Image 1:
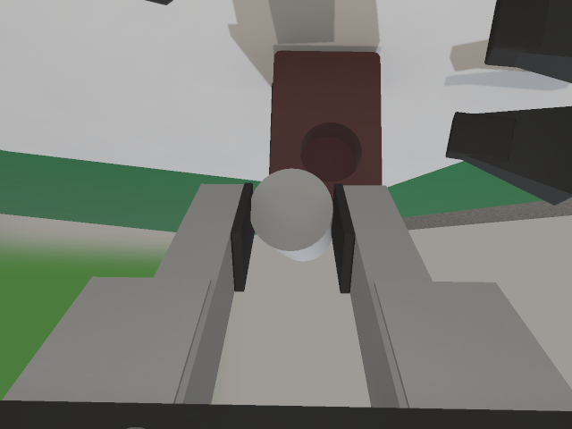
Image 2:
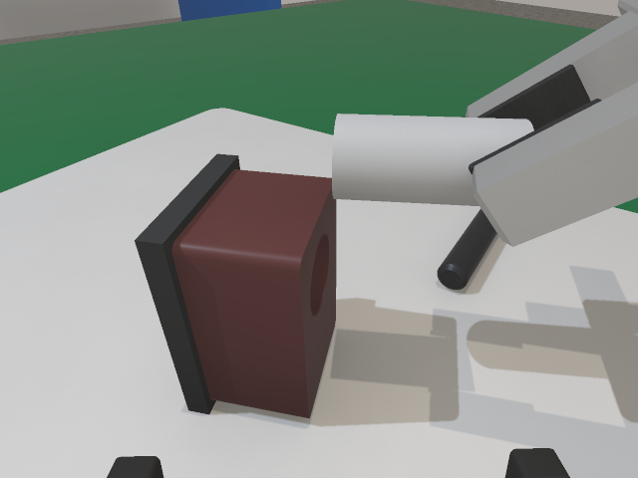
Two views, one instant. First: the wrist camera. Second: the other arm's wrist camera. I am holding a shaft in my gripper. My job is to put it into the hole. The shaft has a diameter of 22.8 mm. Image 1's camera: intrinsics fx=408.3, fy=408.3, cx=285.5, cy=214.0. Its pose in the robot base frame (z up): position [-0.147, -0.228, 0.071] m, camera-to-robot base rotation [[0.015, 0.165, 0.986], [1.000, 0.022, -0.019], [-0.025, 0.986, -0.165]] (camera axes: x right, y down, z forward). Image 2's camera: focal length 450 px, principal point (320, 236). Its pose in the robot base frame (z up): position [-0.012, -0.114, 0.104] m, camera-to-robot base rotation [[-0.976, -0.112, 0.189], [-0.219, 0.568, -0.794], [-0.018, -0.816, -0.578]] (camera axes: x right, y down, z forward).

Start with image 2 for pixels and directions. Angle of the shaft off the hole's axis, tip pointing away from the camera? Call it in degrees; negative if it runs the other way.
-5

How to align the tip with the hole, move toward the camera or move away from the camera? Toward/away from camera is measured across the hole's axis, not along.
Away

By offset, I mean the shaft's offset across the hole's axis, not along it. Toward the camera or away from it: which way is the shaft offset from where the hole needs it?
Toward
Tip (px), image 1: (302, 231)
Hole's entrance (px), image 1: (331, 151)
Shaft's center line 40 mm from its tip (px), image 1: (293, 214)
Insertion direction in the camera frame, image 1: [0.02, 0.17, 0.99]
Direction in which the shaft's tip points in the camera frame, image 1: [0.11, 0.17, 0.98]
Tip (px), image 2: (336, 157)
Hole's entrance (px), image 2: (320, 274)
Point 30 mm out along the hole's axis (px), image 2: (423, 288)
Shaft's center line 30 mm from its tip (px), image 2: (449, 161)
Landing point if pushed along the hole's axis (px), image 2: (326, 156)
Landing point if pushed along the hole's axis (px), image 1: (302, 232)

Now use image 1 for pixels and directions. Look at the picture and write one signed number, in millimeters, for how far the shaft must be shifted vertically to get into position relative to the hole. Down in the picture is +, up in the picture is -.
-33.0 mm

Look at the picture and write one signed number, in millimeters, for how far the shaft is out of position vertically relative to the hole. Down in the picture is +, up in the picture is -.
+33.0 mm
